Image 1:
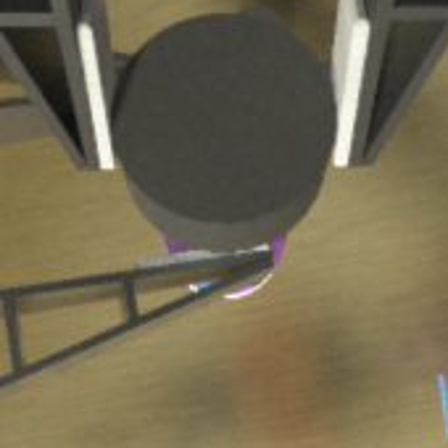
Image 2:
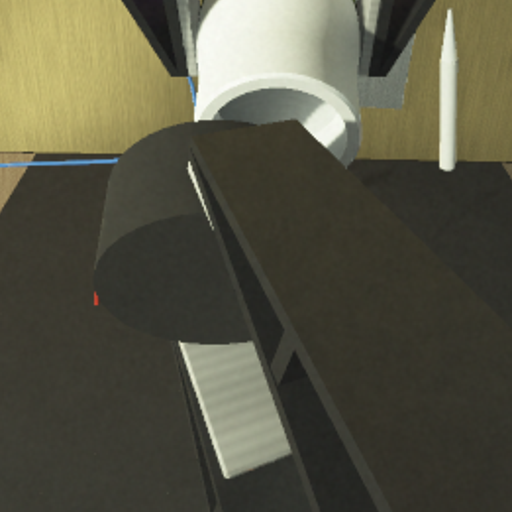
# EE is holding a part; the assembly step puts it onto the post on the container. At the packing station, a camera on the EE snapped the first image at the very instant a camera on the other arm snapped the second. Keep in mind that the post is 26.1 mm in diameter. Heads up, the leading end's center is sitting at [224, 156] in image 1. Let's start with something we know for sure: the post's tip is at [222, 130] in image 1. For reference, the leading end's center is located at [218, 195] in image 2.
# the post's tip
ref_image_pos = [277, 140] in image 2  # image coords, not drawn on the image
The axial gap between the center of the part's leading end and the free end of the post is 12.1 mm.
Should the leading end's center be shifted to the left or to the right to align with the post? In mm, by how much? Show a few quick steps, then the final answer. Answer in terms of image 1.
Leading end at [224, 156], post at [222, 130]
Gap along the axis ≈ 12.1 mm
Pushed straight on, it lands at [224, 179]
Its miss has a component of 1.1 px to the right
Scale that way ≈ 6.19 px/mm
Offset = 1.1 / 6.19 = 0.2 mm
=> left, 0.2 mm
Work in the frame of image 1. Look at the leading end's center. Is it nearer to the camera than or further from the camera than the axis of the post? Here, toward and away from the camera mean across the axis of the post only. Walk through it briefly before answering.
Image 1: leading end at [224, 156], post at [222, 130]
Image 2: leading end at [218, 195], post at [277, 140]
Let g be the gap along the axis, d the offset away from image 1's camera, and s the offset to the right in image 1
s ≈ 0.2 mm
In image 1 it looks -3.7 mm out along the axis: 0.34 g + 0.94 d = -3.7
In image 2 it looks 7.7 mm out along the axis: 0.71 g + 0.12 d + 0.69 s = 7.7
Solving: g = 12.1 mm, d = -8.3 mm
=> nearer
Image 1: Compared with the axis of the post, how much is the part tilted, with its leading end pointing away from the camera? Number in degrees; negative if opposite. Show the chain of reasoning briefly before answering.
If it were straight, the part would be seen about 18° from end-on
It's seen about 22° from end-on
Its tail end leans 22 - 18 = 4° further from the camera, so its leading end points nearer to the camera
=> -4
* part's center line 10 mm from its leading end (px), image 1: [223, 128]
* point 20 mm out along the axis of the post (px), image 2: [276, 248]
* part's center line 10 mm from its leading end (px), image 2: [217, 256]
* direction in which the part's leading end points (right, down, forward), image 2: [-0.06, -0.72, 0.69]
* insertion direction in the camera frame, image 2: [0.01, -0.72, 0.70]
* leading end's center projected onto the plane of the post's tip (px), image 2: [223, 134]
